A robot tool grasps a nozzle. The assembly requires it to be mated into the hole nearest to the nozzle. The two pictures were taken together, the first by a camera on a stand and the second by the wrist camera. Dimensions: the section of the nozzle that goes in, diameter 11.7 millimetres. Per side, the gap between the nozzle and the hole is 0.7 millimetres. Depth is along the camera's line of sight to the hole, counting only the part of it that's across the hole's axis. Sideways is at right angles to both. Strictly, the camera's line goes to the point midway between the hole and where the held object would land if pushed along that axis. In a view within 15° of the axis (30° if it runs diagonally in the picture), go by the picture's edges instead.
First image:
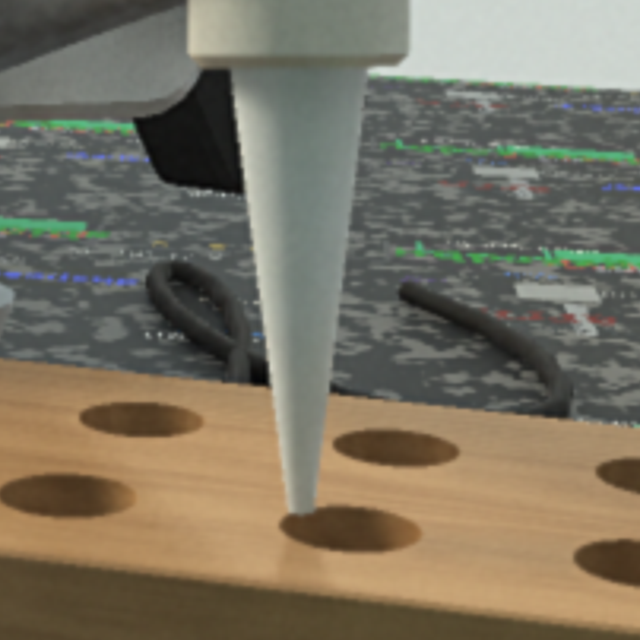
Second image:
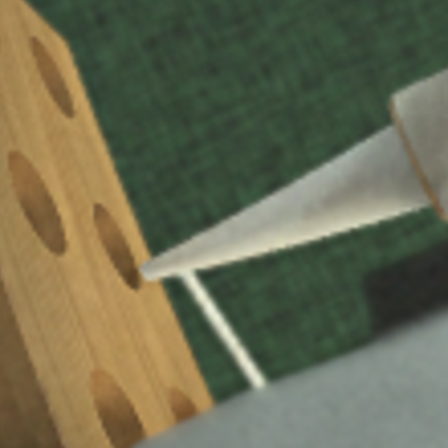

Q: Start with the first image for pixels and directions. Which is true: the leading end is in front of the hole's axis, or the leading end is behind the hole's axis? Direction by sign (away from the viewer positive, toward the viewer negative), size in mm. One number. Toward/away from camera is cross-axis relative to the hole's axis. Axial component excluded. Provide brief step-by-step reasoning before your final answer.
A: The first image: leading end at (301, 511), hole at (350, 528)
The second image: leading end at (144, 272), hole at (116, 246)
Let g be the gap along the axis, d the offset away from the first image's camera, and s the offset to the right in the first image
s ≈ -4.6 mm
In the first image it looks 1.3 mm out along the axis: 0.95 g + 0.32 d = 1.3
In the second image it looks 1.8 mm out along the axis: 0.97 g - 0.23 d + 0.03 s = 1.8
Solving: g = 1.7 mm, d = -1.1 mm
Final answer: -1.1
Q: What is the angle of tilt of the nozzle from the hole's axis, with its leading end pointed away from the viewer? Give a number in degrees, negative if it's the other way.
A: -6
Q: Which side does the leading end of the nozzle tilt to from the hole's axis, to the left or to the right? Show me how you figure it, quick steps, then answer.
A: Leading end at (301, 511)
30 mm back along its center line: (299, 165)
If it were straight, that would be at (321, 171)
The difference has a component of 23.1 px to the left
At about 11.77 px/mm, that's 23.1 / 11.77 = 2.0 mm
Its back end leans asin(2.0 / 30) = 4° that way, so its leading end points to the right
Final answer: right
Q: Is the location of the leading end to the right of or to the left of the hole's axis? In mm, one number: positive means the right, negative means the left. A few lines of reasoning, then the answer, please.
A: Leading end at (301, 511), hole at (350, 528)
Gap along the axis ≈ 1.7 mm
Pushed straight in, it lands at (300, 529)
Its miss has a component of 50.4 px to the left
Scale that way ≈ 11.01 px/mm
Offset = 50.4 / 11.01 = 4.6 mm
Final answer: -4.6
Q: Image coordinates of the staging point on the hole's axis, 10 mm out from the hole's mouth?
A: (358, 421)
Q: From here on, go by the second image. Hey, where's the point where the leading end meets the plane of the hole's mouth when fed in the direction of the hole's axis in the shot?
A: (133, 277)
